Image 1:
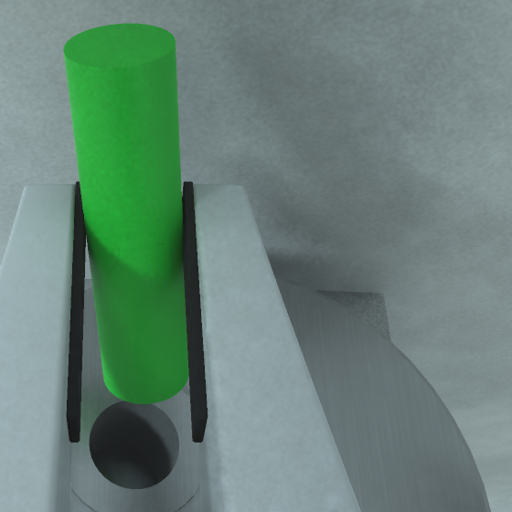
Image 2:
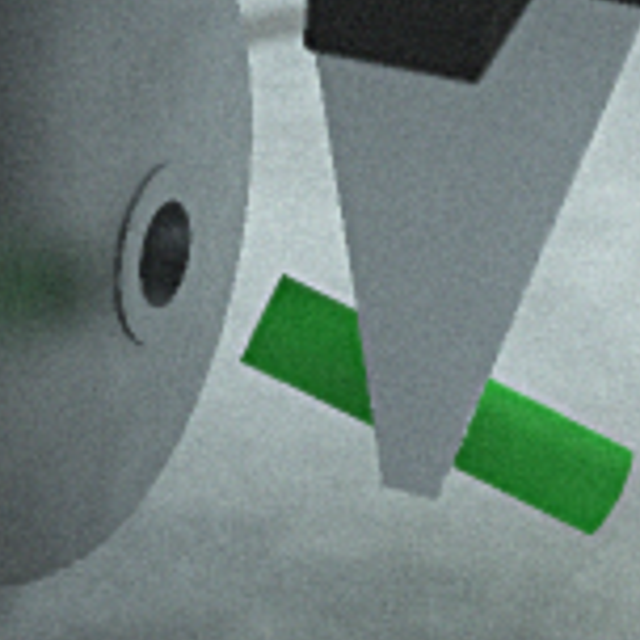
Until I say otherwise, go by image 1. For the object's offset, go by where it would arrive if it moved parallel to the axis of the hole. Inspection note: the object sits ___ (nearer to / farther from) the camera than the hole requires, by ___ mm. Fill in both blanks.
Farther from, 6 mm
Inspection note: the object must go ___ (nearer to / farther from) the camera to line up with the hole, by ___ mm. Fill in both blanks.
Nearer to, 6 mm
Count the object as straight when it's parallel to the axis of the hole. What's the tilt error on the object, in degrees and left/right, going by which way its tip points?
17° right
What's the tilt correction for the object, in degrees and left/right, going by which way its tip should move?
17° left
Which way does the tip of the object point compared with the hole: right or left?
Right
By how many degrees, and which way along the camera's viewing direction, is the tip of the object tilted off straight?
21° toward the camera
